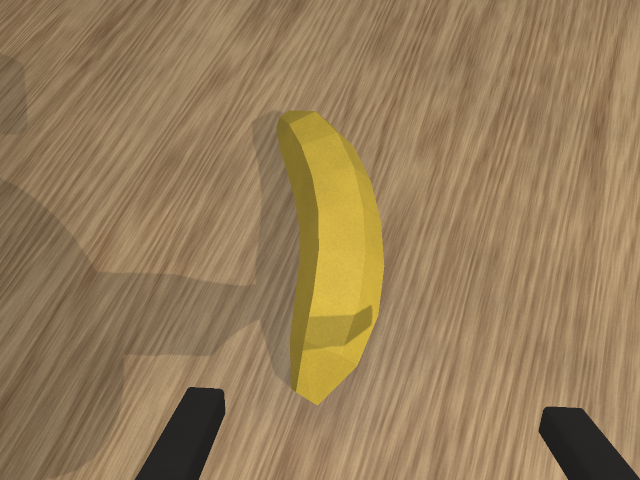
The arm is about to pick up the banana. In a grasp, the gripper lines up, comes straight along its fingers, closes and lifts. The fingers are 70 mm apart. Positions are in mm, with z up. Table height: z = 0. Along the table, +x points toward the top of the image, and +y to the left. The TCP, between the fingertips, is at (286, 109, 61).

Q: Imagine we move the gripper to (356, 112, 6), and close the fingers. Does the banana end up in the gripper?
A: Yes

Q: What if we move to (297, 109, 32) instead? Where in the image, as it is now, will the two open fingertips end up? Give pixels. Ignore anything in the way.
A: (253, 365) and (485, 377)

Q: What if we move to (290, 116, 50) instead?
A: (209, 387) and (487, 402)

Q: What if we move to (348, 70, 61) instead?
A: (379, 168) and (633, 174)
